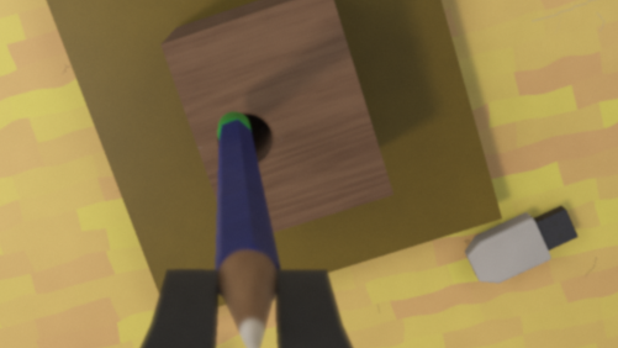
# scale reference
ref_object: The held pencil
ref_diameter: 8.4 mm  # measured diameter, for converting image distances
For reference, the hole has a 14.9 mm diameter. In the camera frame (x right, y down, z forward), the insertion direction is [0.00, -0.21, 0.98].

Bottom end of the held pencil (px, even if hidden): (234, 126)
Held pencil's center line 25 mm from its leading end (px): (235, 144)
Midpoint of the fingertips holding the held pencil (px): (246, 288)
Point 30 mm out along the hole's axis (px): (246, 170)

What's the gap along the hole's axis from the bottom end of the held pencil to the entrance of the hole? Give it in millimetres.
Can't tell exactly when looking along the axis: roughly 0 to 16 mm. A side view would help.
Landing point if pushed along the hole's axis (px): (234, 116)

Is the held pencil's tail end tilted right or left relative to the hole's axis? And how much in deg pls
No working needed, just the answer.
1.8° right

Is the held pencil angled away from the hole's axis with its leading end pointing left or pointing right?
Left

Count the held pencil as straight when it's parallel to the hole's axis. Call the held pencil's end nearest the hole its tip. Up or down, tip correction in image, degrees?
Up 3.8°

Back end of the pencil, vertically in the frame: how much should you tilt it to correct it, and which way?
3.8°, down

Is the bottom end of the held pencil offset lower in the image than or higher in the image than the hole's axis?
Higher

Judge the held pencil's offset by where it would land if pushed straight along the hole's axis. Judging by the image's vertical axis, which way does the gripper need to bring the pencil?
Down
